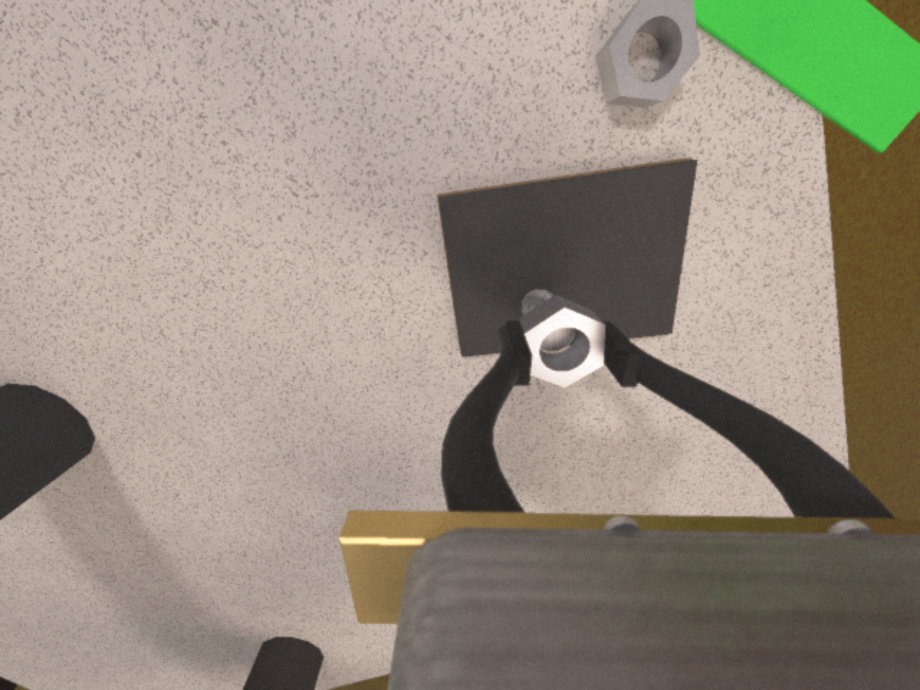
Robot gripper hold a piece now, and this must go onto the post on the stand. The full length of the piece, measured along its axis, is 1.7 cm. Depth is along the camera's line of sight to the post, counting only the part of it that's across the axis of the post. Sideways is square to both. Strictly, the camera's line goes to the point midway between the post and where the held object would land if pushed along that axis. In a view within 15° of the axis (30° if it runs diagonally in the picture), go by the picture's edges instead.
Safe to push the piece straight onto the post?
Yes. It's lined up and straight, so slide it straight on.
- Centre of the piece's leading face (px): (555, 333)
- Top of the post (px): (554, 333)
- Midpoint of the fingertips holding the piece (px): (556, 334)
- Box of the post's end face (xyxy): [534, 314, 574, 351]
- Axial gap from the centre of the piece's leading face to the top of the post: 0 mm
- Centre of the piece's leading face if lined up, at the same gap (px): (554, 333)
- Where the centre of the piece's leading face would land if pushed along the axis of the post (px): (554, 332)
